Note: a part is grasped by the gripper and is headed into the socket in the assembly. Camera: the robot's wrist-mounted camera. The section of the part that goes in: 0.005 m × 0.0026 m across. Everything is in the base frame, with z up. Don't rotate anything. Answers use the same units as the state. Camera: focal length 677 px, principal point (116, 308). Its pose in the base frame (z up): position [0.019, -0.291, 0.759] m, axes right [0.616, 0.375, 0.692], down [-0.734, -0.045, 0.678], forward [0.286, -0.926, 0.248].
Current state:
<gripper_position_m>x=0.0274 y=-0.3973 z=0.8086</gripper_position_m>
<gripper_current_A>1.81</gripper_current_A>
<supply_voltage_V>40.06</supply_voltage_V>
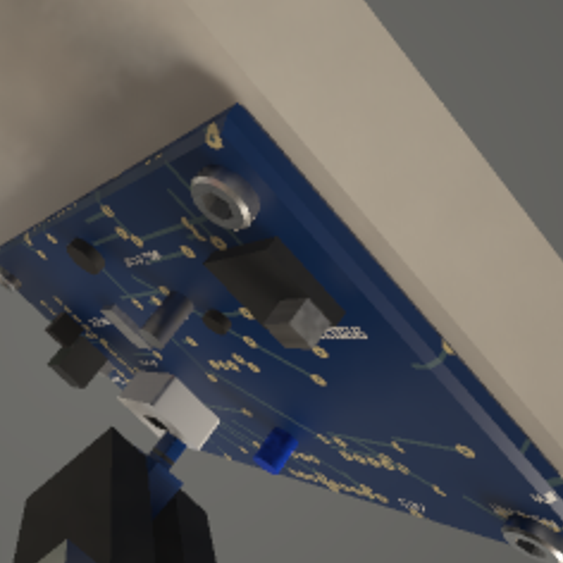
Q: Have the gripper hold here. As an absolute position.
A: x=0.0274 y=-0.3973 z=0.8086
